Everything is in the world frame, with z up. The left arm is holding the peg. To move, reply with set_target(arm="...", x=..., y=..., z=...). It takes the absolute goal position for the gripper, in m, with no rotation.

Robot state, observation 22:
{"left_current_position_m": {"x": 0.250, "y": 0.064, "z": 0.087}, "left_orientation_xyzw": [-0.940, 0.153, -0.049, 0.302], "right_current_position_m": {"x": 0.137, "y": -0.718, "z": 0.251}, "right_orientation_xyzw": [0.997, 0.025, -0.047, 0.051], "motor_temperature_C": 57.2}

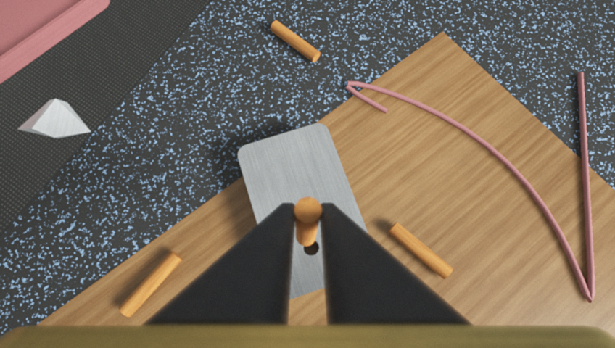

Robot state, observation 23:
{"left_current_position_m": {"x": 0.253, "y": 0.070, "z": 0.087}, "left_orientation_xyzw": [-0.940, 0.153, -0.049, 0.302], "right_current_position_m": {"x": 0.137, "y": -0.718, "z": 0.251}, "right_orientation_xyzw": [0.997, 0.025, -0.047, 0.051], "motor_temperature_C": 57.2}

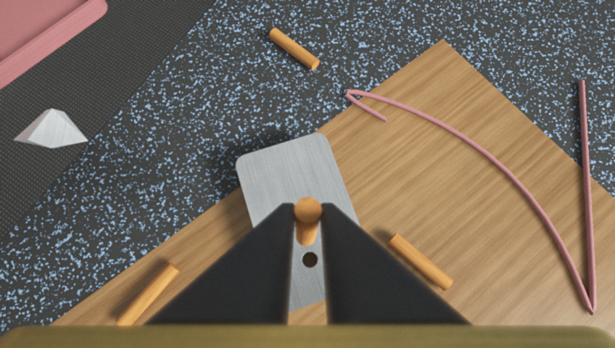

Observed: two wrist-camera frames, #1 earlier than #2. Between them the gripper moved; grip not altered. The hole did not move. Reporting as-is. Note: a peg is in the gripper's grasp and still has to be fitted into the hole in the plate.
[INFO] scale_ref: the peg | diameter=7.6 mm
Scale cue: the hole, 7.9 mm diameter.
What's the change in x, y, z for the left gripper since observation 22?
{"x": 0.003, "y": 0.006, "z": 0.000}

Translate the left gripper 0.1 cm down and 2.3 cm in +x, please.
set_target(arm="left", x=0.276, y=0.070, z=0.086)
